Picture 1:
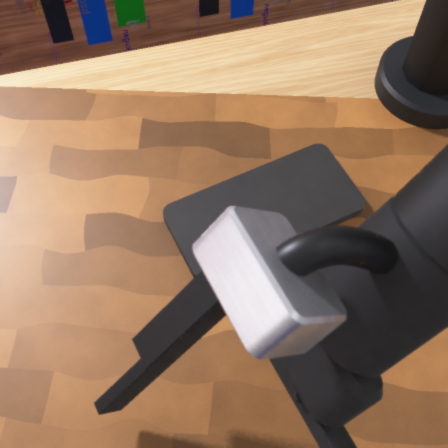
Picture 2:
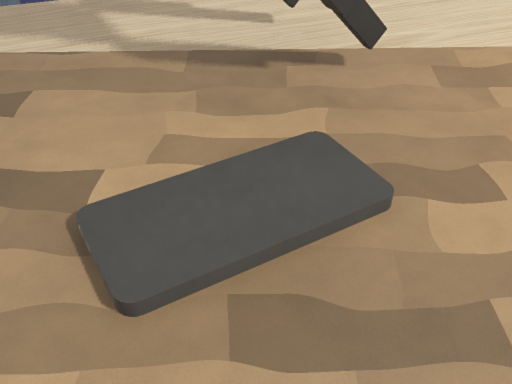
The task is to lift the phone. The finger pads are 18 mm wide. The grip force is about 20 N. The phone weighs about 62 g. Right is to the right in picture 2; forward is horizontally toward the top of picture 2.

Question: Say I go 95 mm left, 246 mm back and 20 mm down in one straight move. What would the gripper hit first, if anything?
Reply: The phone
